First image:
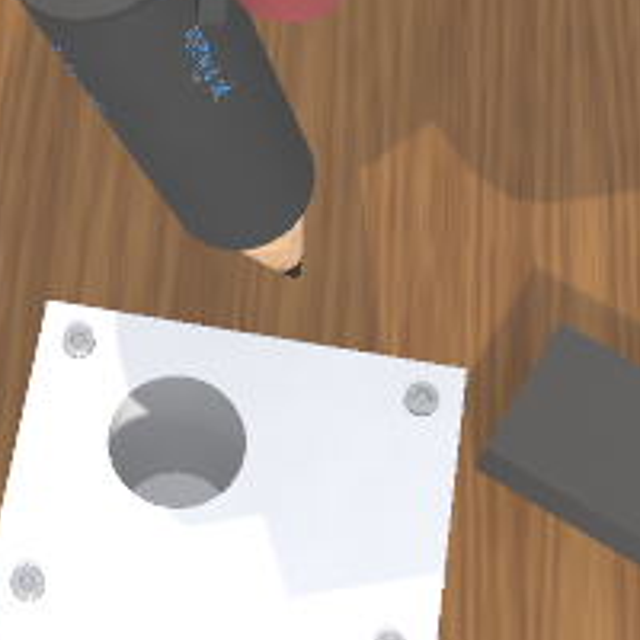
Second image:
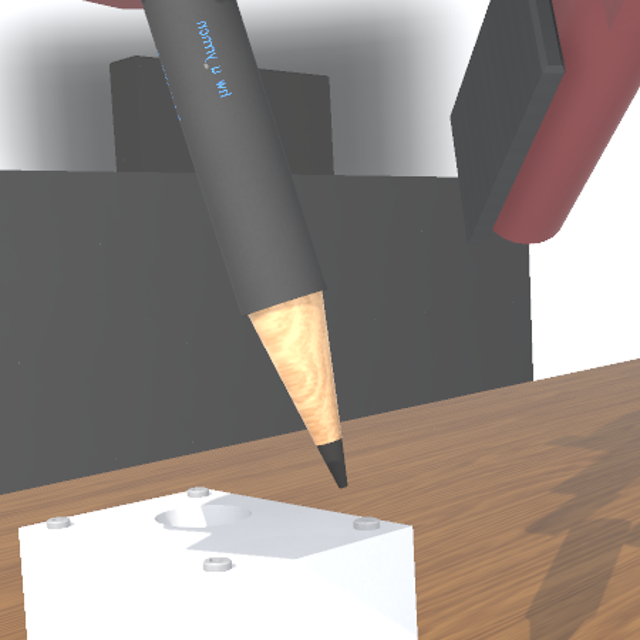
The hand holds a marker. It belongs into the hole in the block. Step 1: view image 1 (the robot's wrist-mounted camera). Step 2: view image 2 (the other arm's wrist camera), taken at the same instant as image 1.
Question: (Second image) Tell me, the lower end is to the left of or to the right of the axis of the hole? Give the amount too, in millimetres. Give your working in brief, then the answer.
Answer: Lower end at (343, 487), hole at (203, 515)
Gap along the axis ≈ 2.4 mm
Pushed straight in, it lands at (344, 499)
Its miss has a component of 141.8 px right
Scale that way ≈ 5.23 px/mm
Offset = 141.8 / 5.23 = 27.1 mm
Answer: 27.1 mm right
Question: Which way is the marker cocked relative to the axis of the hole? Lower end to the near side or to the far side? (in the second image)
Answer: near side
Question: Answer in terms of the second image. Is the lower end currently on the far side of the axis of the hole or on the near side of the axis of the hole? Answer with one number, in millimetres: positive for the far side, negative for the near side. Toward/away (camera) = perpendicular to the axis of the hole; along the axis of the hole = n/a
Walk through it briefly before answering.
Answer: The second image: lower end at (343, 487), hole at (203, 515)
The first image: lower end at (294, 272), hole at (176, 441)
Let g be the gap along the axis, d the offset away from the second image's camera, and s the offset to the right in the second image
s ≈ 27.1 mm
In the second image it looks 3.8 mm out along the axis: 0.98 g + 0.22 d - 0.01 s = 3.8
In the first image it looks 23.2 mm out along the axis: 0.31 g + 0.74 d + 0.59 s = 23.2
Solving: g = 2.2 mm, d = 8.8 mm
Answer: 8.8
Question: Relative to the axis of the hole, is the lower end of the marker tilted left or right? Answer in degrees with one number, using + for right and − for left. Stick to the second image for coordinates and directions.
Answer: 14
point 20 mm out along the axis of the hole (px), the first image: (177, 390)
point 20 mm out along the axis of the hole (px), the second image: (196, 410)
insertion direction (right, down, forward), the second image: [0.06, 0.99, 0.10]
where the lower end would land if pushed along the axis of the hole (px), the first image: (293, 279)
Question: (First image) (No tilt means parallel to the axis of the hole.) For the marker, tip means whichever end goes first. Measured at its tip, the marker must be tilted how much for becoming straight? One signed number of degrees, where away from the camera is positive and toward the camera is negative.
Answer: -8°
